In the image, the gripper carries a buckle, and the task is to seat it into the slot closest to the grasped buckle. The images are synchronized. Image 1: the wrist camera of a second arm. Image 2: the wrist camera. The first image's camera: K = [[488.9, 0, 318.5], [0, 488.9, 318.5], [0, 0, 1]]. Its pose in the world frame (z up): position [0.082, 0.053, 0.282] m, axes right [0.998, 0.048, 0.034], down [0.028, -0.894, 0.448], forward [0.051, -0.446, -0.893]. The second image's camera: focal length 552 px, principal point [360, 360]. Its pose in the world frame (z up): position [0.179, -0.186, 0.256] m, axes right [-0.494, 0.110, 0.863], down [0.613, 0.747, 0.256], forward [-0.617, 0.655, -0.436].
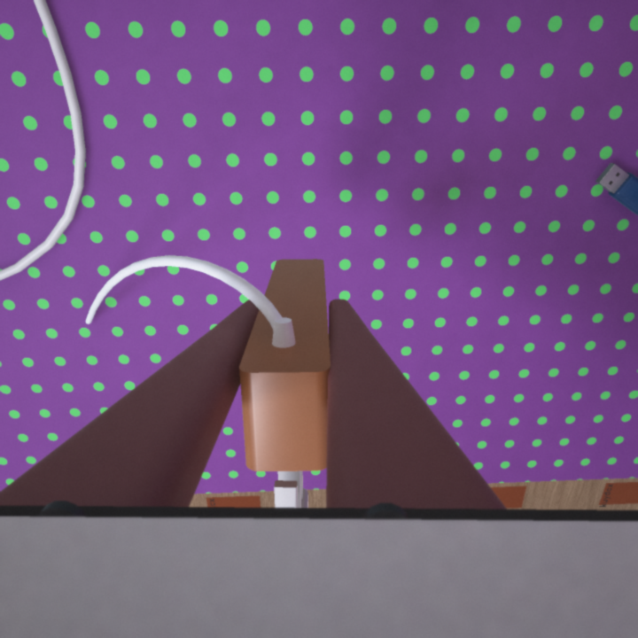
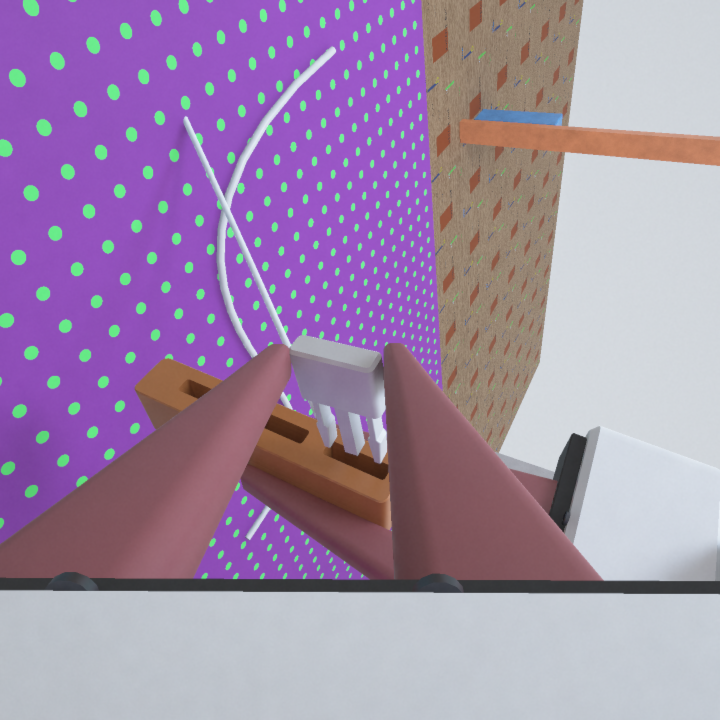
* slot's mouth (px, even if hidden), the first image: [287, 433]
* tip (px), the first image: [289, 457]
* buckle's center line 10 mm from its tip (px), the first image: [290, 484]
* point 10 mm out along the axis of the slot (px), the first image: [288, 464]
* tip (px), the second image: [355, 448]
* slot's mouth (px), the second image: [356, 459]
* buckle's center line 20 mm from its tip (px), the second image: [346, 410]
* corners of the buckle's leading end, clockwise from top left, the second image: [331, 433], [387, 450], [380, 463], [324, 445]
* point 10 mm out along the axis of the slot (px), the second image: [355, 443]
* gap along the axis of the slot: 7.7 mm
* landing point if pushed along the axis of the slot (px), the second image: [356, 460]
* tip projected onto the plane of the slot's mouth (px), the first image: [288, 433]
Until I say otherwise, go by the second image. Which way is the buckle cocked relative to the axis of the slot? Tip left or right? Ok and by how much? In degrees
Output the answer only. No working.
6 degrees right
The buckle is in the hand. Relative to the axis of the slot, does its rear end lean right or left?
left
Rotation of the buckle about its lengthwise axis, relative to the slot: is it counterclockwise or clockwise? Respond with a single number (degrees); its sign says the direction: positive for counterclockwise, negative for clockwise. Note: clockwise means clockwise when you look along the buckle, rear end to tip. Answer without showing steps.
2
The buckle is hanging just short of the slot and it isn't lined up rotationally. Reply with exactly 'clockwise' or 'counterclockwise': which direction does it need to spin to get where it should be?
clockwise
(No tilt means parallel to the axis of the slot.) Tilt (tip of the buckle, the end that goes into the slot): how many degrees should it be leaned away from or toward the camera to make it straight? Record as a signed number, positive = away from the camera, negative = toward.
4°
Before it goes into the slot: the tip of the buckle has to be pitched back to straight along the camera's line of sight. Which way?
Away from the lens
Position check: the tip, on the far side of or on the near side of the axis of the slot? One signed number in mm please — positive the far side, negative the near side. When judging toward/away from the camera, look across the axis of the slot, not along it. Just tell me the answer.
-0.2
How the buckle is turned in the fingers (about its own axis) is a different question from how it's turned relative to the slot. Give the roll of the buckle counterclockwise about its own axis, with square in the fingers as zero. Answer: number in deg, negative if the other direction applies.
-25
